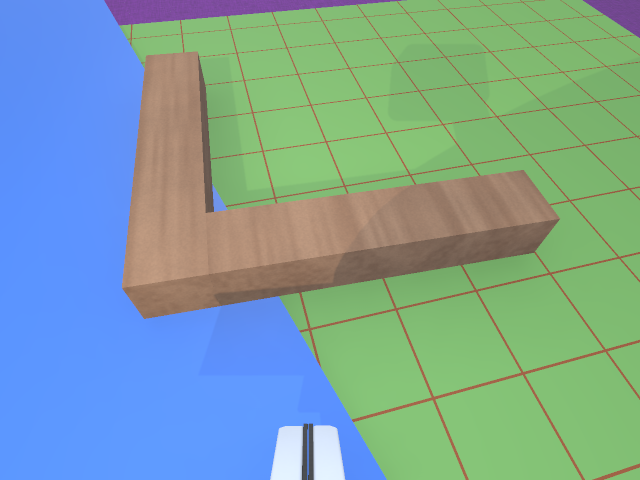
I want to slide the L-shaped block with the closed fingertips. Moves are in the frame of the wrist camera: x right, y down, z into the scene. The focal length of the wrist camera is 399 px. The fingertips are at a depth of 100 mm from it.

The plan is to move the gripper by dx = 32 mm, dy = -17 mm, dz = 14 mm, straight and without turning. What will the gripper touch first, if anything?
Nothing
